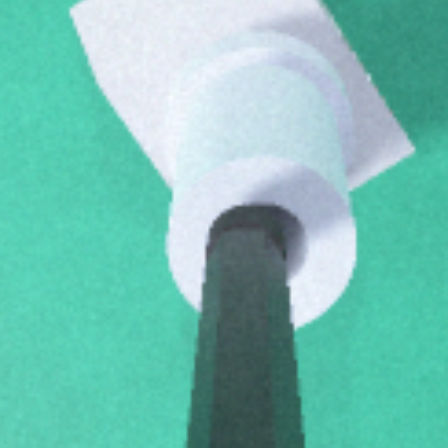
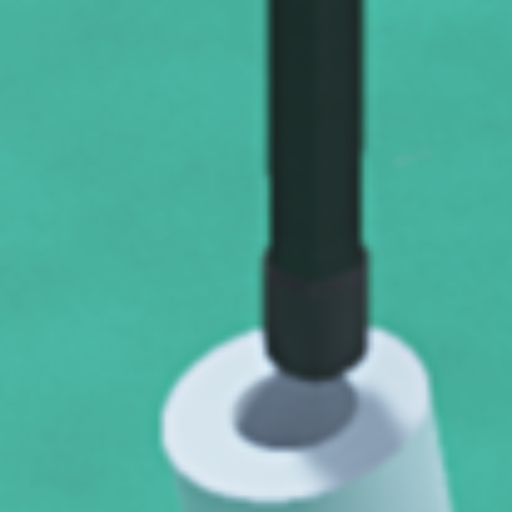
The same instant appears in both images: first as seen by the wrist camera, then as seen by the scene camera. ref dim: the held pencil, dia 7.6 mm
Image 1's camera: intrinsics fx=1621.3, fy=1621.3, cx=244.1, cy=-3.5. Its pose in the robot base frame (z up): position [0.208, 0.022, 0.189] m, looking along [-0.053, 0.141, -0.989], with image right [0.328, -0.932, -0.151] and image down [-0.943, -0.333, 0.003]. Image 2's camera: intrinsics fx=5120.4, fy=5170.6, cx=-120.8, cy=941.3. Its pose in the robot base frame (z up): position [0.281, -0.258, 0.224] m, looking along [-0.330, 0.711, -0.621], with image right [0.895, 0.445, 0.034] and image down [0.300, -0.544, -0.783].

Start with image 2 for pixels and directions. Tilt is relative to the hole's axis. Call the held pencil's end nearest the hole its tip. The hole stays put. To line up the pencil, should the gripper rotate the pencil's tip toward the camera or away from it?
Rotate the tip 1.7° toward the camera.
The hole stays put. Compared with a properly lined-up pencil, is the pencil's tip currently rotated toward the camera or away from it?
The tip is rotated 1.7° away from the camera.
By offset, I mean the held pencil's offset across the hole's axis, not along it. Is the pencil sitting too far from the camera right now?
Yes
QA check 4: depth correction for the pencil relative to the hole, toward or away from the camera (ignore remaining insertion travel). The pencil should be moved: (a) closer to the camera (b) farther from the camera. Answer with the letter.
a
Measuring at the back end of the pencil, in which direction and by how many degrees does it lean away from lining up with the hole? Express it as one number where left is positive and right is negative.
-8.8°
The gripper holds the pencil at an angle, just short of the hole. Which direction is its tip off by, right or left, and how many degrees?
Left, 8.8 degrees
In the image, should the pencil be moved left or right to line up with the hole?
Left
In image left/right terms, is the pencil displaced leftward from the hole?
No
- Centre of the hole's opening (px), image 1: (262, 246)
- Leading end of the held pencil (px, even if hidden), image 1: (245, 240)
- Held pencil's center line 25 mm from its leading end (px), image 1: (245, 310)
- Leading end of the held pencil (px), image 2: (315, 357)
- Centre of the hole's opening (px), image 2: (294, 408)
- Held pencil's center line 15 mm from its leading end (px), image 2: (315, 188)
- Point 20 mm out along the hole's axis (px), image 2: (248, 185)
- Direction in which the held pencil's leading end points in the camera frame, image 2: [0.06, 0.69, 0.72]
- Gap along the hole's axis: 3.1 mm
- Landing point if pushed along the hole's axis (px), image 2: (322, 391)
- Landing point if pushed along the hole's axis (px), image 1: (245, 228)
